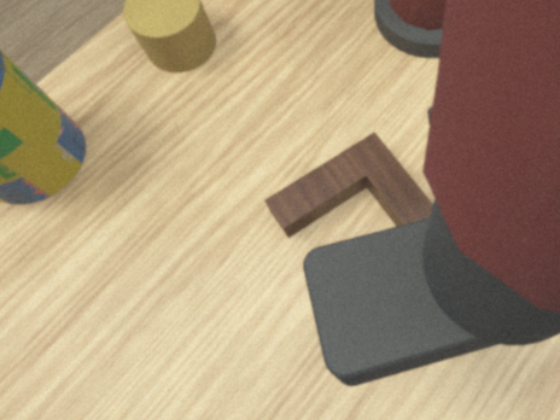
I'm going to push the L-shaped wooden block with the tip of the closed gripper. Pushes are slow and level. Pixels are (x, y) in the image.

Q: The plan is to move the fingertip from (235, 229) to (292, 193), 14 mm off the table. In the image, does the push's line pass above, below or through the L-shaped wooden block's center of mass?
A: Above it

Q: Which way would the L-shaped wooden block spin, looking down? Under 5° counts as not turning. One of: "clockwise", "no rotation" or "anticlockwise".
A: clockwise
